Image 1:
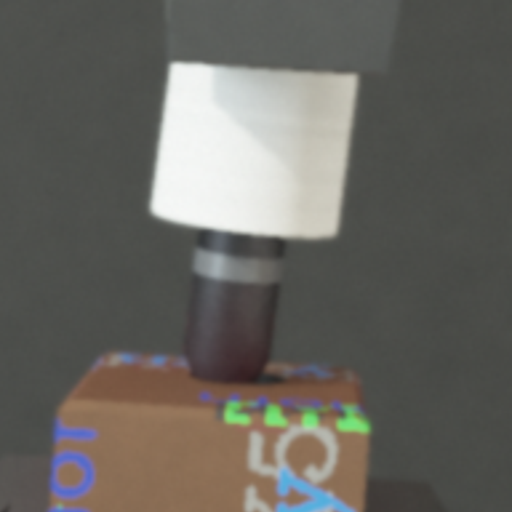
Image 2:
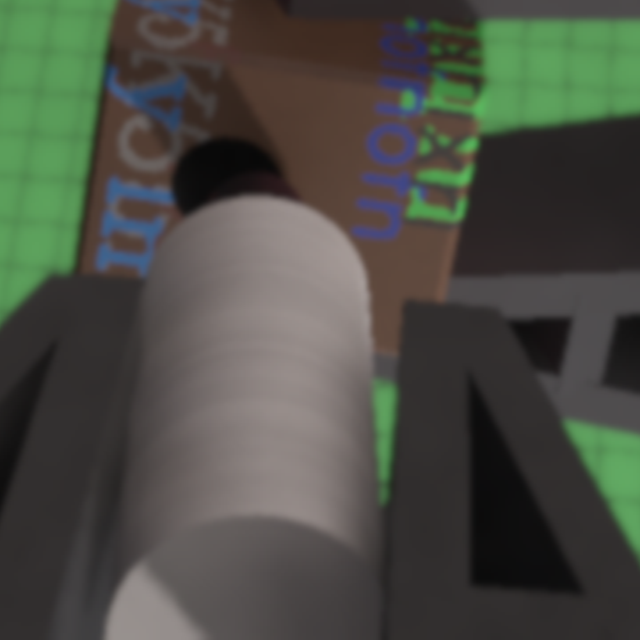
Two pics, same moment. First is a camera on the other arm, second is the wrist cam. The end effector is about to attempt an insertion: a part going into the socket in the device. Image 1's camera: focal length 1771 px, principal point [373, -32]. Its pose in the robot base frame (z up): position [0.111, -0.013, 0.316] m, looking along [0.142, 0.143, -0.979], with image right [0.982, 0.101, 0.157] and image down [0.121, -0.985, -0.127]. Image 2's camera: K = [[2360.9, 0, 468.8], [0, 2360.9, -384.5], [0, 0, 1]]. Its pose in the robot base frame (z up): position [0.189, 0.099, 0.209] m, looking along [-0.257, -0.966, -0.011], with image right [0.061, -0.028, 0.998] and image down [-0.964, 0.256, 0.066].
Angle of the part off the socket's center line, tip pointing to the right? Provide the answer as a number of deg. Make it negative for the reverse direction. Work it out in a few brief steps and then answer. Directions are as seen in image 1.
Tip at [223, 376]
10 mm back along its center line: [244, 223]
If it were straight, that would be at [235, 222]
The difference has a component of 8.7 px to the right
At about 15.25 px/mm, that's 8.7 / 15.25 = 0.6 mm
Its back end leans asin(0.6 / 10) = 3° that way, so its tip points to the left
So: -3
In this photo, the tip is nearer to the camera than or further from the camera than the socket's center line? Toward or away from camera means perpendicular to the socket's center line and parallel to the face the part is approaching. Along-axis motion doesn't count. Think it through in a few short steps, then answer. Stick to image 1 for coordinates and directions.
Image 1: tip at [223, 376], socket at [237, 377]
Image 2: tip at [255, 206], socket at [226, 186]
Let g be the gap along the axis, d the offset away from image 1's camera, and s the offset to the right in image 1
s ≈ -0.9 mm
In image 1 it looks 0.0 mm out along the axis: 0.99 g + 0.15 d = 0.0
In image 2 it looks 1.8 mm across the axis (right is positive): -1.0 d - 0.01 s = 1.8
Solving: g = 0.3 mm, d = -1.8 mm
So: nearer
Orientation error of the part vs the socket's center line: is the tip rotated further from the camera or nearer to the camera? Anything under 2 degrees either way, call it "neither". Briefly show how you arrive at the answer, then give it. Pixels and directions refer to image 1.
If it were straight, the part would be seen about 82° from end-on
It's seen about 79° from end-on
Its back end leans 82 - 79 = 3° nearer to the camera, so its tip points further from the camera
So: further
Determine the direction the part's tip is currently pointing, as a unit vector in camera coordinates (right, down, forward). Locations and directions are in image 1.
[-0.13, 0.99, -0.04]
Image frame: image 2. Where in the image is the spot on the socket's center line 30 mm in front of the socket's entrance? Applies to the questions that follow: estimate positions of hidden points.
[177, 532]
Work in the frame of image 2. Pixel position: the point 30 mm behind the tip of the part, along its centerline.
[251, 528]
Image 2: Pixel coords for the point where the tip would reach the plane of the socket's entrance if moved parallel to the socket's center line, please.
[255, 204]
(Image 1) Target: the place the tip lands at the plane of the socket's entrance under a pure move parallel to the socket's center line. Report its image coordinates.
[223, 380]
